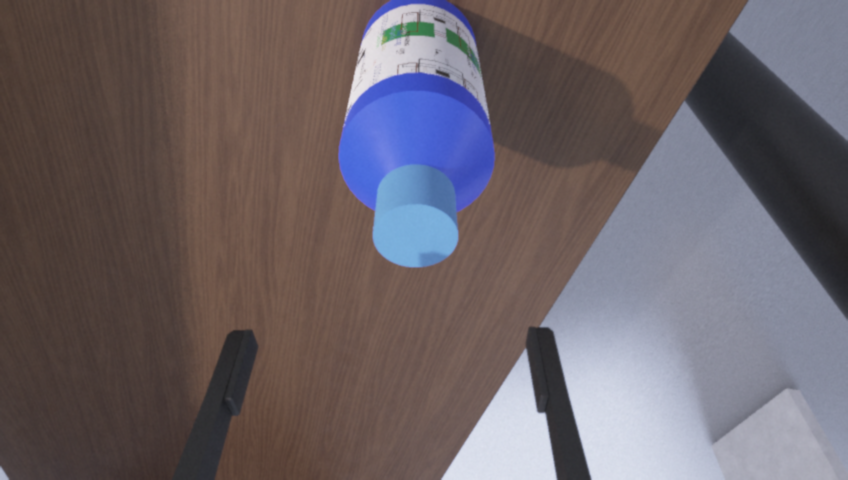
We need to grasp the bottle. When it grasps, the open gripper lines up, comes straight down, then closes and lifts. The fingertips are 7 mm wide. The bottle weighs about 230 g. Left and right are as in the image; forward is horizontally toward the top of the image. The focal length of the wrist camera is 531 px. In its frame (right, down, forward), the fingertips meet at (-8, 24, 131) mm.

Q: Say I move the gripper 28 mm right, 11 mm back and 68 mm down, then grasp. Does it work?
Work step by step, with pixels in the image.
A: Open fingertips: (386, 201) and (575, 198)
Their height above the table: 125 mm
Way in: a finger hits the bottle at (380, 244).
Answer: No
